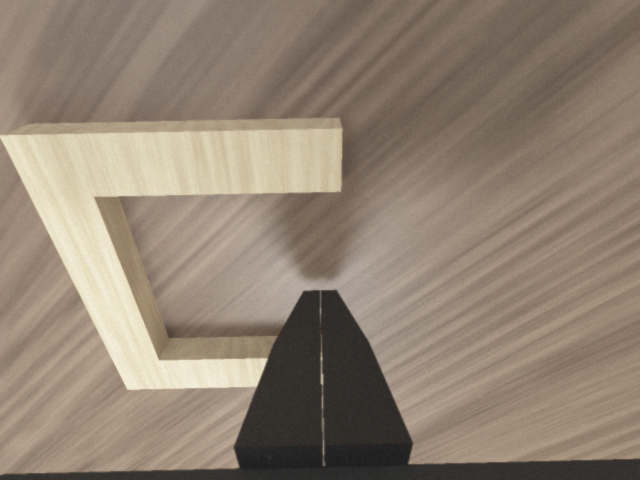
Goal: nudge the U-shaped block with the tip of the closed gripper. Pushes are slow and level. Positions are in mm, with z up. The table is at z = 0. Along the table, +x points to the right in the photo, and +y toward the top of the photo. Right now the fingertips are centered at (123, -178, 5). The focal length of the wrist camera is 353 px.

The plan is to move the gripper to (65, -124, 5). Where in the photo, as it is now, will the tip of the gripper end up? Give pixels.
(77, 123)

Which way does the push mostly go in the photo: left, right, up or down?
left

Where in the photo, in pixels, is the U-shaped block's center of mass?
(184, 280)

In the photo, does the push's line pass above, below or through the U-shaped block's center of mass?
Above it

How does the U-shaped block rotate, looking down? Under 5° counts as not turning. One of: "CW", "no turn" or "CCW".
CCW
